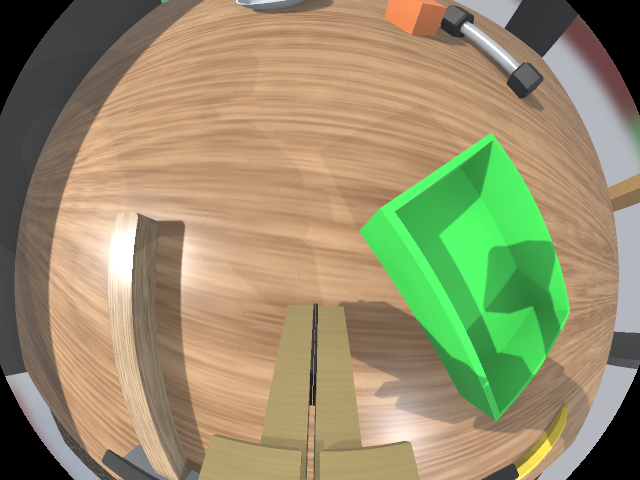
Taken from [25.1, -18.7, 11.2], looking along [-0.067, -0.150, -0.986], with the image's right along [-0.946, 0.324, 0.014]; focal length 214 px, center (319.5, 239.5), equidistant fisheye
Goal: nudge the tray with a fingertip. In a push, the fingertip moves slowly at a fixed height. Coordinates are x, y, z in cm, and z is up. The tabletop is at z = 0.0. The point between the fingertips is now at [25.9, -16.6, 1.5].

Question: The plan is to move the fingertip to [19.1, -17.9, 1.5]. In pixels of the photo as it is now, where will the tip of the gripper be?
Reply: [434, 248]

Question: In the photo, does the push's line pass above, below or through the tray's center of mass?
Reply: Above it

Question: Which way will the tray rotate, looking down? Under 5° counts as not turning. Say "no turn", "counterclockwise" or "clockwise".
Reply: clockwise
